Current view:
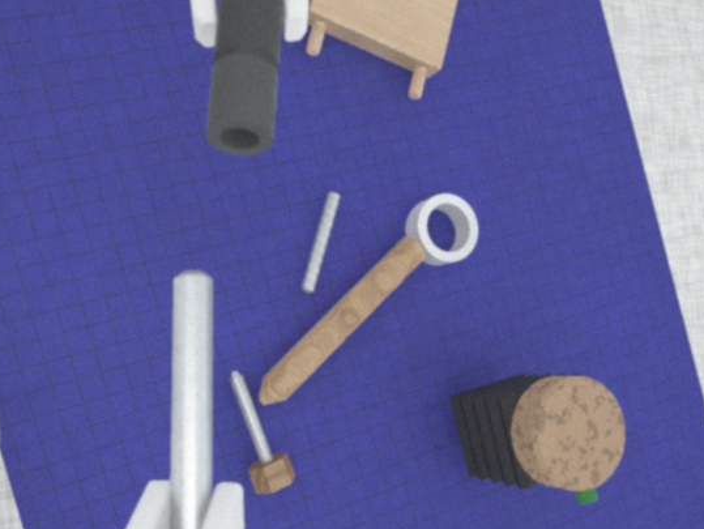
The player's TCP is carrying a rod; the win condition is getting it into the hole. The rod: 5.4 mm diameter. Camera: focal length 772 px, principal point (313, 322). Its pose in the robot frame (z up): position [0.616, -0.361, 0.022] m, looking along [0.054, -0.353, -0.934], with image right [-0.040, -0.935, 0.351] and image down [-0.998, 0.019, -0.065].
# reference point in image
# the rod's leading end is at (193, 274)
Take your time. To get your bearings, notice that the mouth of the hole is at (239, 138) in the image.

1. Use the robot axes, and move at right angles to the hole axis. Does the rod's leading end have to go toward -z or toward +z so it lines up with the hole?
+z
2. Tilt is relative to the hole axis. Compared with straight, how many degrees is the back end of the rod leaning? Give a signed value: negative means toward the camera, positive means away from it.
+3°
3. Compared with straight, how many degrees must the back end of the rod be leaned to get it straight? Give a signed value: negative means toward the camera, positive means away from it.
-3°
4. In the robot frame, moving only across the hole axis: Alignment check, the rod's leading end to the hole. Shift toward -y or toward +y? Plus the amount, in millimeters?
-y, 3.5 mm
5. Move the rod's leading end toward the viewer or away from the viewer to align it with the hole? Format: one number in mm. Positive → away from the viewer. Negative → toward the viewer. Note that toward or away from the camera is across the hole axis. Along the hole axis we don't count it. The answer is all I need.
-5.6
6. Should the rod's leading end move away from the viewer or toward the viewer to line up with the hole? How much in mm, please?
Toward, 5.6 mm
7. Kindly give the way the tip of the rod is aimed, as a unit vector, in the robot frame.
[0.98, -0.07, -0.16]
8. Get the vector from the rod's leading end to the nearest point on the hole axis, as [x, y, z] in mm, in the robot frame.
[0.7, -3.5, 6.3]
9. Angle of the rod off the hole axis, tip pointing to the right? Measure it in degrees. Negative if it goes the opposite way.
-5
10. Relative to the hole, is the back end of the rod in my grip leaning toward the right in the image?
Yes
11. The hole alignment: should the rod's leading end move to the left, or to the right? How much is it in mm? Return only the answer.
Right, 4.6 mm
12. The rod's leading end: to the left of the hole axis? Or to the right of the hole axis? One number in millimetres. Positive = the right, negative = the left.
-4.6
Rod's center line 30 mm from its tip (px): (191, 494)
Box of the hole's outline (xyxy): [219, 127, 259, 148]
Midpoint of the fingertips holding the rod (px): (199, 499)
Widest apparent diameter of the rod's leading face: 26 px
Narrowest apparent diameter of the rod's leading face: 7 px
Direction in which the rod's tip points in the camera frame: [-0.03, -0.97, 0.23]
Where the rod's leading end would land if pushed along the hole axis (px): (205, 154)
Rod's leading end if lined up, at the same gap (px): (228, 263)
